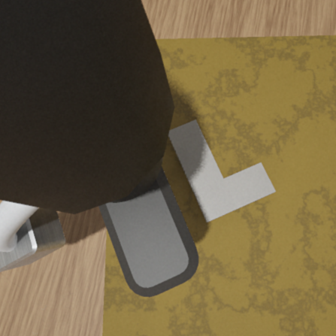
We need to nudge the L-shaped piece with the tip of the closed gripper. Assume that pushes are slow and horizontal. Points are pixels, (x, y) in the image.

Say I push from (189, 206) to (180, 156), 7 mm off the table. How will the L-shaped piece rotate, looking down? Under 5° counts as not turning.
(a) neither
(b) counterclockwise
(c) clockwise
c
